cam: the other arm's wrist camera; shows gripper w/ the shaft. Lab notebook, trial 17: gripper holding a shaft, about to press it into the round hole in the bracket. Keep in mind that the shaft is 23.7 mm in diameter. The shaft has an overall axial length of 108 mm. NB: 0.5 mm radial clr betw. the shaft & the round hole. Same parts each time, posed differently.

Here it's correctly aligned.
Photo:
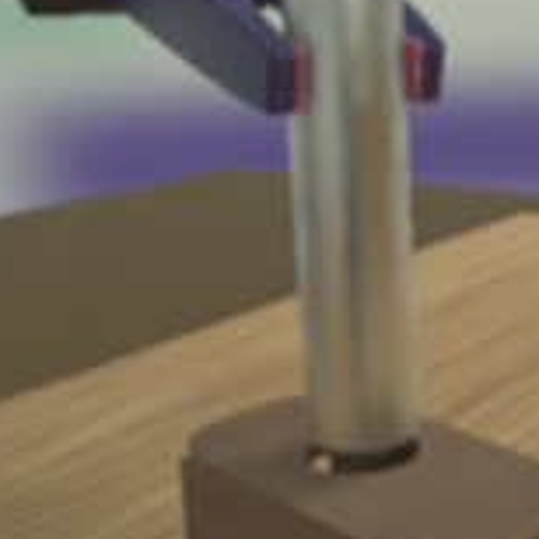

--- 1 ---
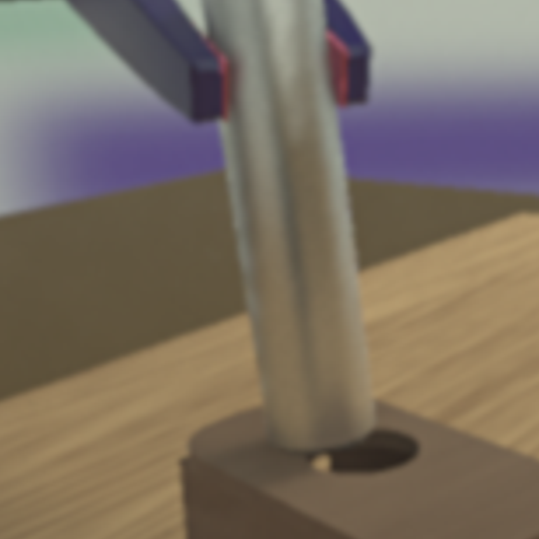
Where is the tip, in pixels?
(322, 435)

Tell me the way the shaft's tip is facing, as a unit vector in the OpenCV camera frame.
[0.10, 0.97, 0.23]
